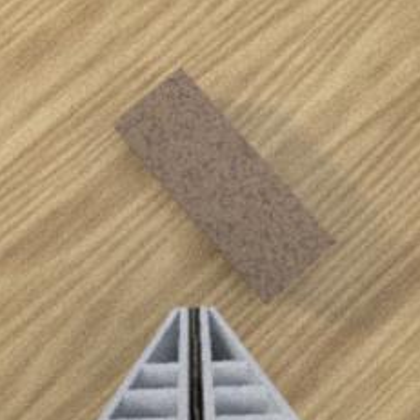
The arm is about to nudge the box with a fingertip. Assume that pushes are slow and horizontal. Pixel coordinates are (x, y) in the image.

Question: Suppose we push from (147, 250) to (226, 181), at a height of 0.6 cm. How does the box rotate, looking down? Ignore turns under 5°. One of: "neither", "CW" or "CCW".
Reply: neither
